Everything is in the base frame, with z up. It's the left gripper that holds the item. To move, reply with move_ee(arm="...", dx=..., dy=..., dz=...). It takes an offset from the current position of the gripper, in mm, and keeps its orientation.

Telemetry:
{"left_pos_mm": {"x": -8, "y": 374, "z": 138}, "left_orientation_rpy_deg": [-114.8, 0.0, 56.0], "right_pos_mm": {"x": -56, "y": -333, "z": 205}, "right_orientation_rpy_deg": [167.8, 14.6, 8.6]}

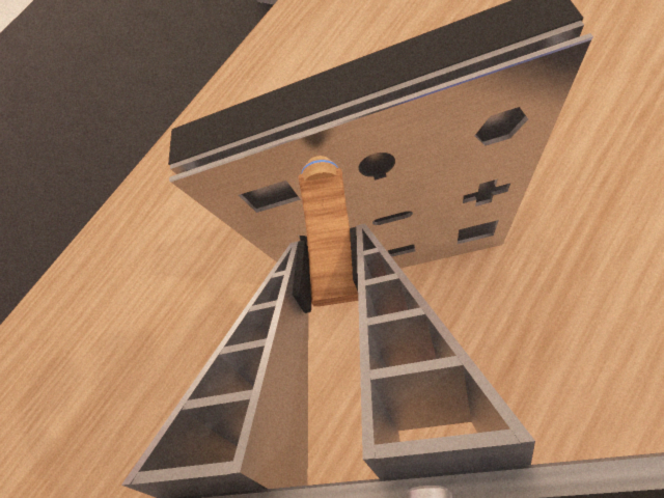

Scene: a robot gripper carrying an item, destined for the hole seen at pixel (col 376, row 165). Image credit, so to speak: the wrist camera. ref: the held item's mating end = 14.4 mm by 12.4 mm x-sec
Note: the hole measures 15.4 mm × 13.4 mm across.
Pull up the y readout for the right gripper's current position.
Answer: -333 mm
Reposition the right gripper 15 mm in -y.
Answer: move_ee(arm="right", dx=0, dy=-15, dz=0)
